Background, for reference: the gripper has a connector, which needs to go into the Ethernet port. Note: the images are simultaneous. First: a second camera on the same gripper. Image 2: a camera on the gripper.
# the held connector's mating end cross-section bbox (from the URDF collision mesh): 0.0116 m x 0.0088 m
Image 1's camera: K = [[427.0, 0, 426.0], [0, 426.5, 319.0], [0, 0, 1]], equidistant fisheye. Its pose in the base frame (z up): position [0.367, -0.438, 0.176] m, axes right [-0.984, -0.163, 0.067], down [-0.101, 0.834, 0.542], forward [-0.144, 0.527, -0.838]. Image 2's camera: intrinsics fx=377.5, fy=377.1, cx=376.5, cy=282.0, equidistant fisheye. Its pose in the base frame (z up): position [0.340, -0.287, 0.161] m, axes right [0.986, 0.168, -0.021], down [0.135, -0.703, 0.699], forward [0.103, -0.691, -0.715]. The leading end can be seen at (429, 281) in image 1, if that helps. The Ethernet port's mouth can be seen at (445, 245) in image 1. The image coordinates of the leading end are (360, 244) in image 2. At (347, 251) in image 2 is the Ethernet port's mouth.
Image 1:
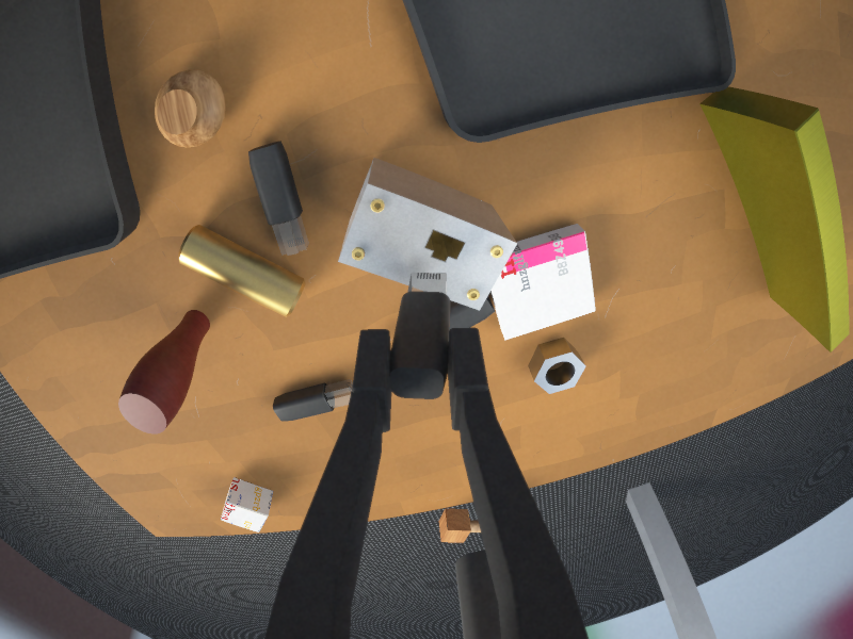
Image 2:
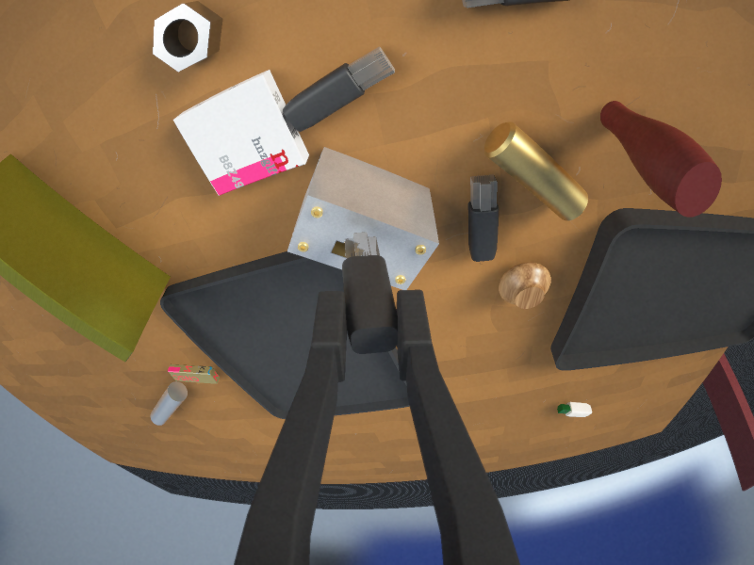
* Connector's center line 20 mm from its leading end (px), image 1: (424, 317)
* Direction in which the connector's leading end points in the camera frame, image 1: [0.07, -0.60, 0.80]
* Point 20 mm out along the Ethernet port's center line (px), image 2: (343, 286)
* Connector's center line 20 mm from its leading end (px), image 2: (365, 278)
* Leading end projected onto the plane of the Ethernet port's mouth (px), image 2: (361, 232)
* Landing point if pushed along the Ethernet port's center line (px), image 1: (427, 270)
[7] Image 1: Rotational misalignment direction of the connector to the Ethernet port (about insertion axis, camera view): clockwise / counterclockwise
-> counterclockwise
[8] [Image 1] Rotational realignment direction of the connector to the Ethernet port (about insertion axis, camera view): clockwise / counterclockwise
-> clockwise
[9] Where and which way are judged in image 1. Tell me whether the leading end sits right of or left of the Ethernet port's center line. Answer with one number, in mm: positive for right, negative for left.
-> -8
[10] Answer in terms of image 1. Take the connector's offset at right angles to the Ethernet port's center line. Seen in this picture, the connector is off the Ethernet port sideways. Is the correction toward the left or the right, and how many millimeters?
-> Toward the right, 8 mm
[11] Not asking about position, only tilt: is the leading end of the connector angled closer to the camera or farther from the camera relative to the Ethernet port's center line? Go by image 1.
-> Closer
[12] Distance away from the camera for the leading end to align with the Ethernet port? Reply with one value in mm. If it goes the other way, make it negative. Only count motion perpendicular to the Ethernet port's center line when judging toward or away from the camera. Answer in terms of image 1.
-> -8
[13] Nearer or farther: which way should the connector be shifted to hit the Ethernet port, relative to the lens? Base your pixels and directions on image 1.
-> Nearer
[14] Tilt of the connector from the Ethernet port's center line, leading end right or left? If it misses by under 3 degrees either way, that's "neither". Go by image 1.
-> Right
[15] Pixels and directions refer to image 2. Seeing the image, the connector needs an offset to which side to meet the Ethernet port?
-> The left
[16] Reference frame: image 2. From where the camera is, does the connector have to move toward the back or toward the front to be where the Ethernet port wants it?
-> back
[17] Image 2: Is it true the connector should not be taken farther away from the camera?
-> No
